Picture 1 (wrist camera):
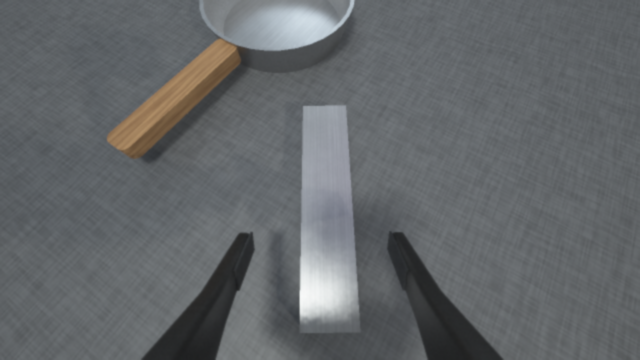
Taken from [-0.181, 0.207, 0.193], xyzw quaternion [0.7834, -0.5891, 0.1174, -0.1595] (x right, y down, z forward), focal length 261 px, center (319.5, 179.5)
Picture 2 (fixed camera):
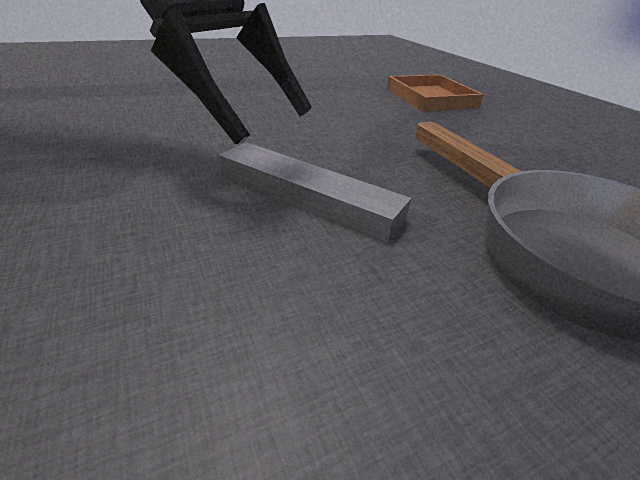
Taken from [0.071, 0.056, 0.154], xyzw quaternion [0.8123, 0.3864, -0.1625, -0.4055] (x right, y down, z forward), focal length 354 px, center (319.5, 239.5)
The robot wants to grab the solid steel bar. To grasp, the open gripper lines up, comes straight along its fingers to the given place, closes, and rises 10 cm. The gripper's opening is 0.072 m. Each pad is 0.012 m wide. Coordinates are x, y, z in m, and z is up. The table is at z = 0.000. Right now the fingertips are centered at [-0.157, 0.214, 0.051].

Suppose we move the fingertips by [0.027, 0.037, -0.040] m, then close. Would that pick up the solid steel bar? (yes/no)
no

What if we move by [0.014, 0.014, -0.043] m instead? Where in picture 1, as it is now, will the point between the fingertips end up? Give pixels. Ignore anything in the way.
[307, 226]

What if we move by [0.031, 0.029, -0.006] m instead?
[289, 179]

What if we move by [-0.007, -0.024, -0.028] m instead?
[355, 270]

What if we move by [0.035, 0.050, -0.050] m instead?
[271, 190]
